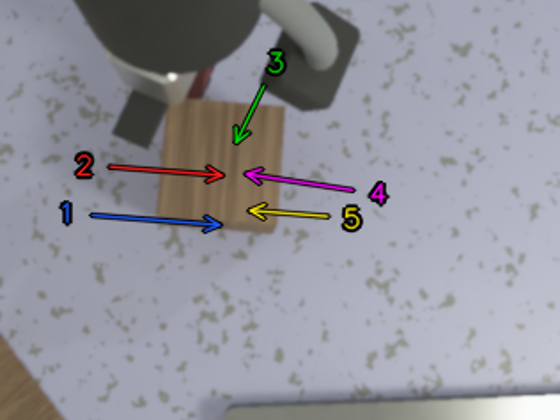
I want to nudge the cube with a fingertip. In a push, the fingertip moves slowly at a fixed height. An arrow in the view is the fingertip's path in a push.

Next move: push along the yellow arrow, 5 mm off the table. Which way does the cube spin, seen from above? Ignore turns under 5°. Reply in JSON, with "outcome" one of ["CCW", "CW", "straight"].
{"outcome": "CW"}
